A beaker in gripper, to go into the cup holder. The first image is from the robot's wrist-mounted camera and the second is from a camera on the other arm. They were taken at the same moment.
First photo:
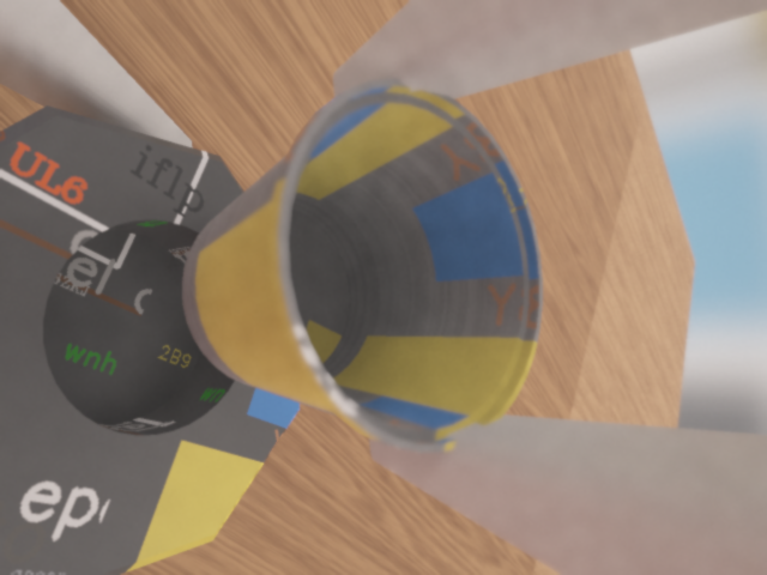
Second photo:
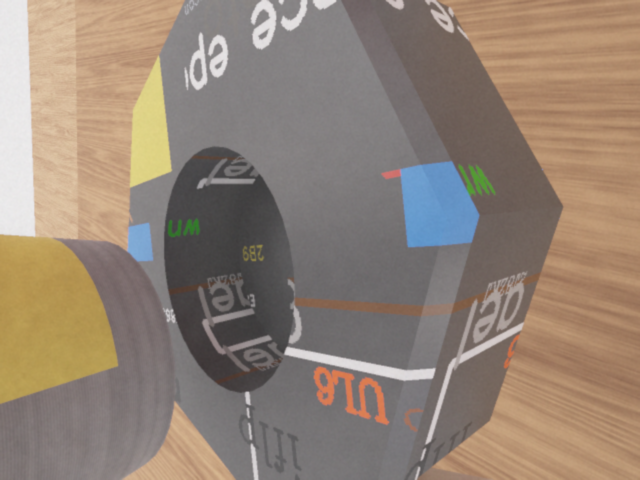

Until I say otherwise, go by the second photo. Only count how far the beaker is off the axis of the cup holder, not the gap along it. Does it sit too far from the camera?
Yes.

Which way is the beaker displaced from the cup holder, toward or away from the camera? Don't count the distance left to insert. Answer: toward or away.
away

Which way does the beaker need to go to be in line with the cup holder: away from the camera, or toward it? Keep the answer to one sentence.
It needs to go toward the camera.

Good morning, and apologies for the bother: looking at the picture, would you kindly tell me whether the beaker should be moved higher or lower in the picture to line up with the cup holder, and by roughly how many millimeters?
Higher, by 10 mm

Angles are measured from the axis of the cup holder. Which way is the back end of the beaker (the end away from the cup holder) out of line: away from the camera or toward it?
Toward it

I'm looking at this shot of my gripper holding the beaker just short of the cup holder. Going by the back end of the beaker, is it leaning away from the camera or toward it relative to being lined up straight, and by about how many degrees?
Toward the camera, 11°

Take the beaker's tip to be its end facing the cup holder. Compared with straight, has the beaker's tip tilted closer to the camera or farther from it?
Farther from the camera.
